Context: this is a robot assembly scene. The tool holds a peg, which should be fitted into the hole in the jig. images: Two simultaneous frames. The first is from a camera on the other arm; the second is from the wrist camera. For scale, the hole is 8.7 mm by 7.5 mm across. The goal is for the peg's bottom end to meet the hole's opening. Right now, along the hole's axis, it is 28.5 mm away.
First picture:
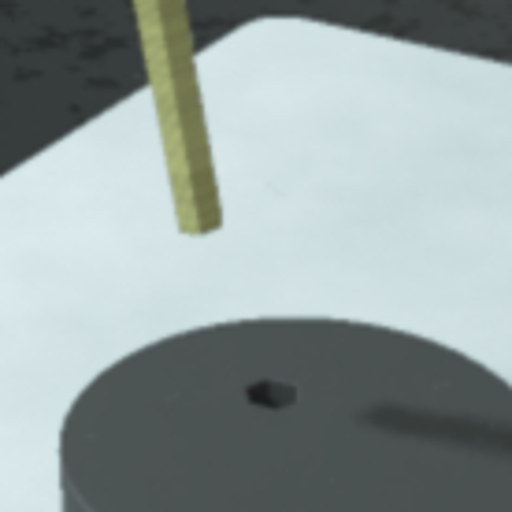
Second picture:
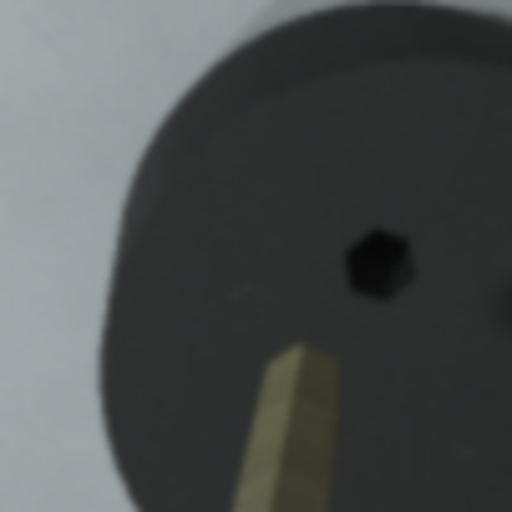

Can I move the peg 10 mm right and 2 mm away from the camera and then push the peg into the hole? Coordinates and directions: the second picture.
No. Swing the peg's rear end 8° right, pivoting on its tip. Turn it 6° counterclockwise, as seen from its rear end. Then make that move, and guide it straight in.
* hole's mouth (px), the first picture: [272, 393]
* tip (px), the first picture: [201, 224]
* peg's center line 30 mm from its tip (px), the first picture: [166, 39]
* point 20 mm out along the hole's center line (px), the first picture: [272, 277]
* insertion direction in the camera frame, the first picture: [0.06, 0.90, 0.43]
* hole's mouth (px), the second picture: [382, 265]
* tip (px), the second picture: [305, 379]
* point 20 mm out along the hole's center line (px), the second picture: [404, 336]
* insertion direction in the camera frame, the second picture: [-0.18, -0.17, 0.97]
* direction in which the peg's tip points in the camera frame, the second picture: [-0.04, -0.20, 0.98]
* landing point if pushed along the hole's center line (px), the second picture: [289, 270]
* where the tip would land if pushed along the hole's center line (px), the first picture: [204, 391]
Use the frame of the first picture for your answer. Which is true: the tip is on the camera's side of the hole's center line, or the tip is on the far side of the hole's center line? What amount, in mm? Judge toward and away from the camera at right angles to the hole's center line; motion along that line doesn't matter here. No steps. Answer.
0 mm
